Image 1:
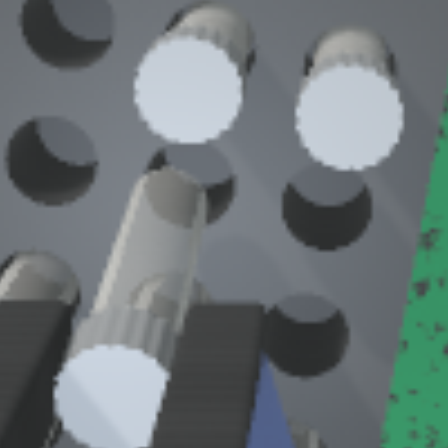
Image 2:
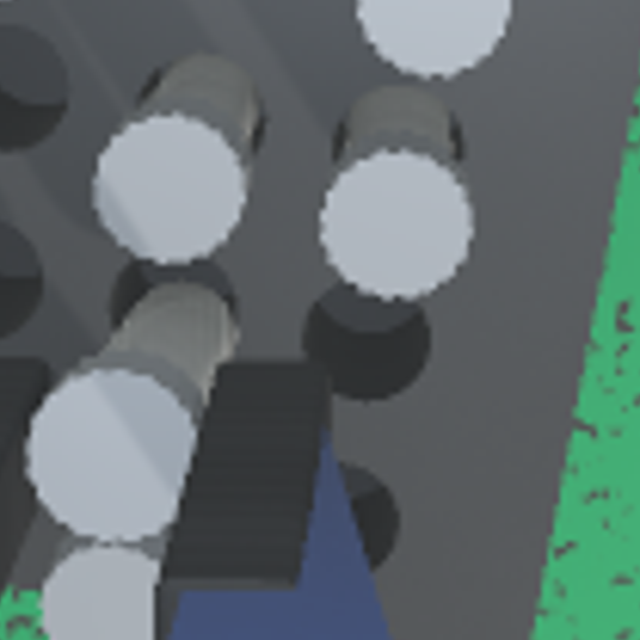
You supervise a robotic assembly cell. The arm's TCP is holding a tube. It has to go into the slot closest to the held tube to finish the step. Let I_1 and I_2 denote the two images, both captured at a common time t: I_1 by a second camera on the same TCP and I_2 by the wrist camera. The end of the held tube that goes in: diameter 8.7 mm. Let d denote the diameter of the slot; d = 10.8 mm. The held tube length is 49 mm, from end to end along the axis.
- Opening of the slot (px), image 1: (189, 184)
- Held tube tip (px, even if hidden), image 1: (170, 201)
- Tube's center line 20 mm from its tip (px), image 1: (151, 271)
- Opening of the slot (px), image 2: (172, 309)
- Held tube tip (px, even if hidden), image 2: (182, 333)
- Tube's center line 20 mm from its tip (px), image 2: (158, 375)
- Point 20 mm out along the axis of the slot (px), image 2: (148, 377)
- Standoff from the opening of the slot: 8 mm
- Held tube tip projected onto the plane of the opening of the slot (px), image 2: (190, 307)
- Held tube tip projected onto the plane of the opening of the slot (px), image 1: (176, 185)
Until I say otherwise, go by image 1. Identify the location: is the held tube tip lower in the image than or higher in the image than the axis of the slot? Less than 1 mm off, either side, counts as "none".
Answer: none
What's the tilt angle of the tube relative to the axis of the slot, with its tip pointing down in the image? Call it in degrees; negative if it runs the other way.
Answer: -7
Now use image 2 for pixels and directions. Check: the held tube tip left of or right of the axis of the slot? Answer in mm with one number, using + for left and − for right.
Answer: -1
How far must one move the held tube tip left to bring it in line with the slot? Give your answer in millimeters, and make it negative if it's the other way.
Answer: +1
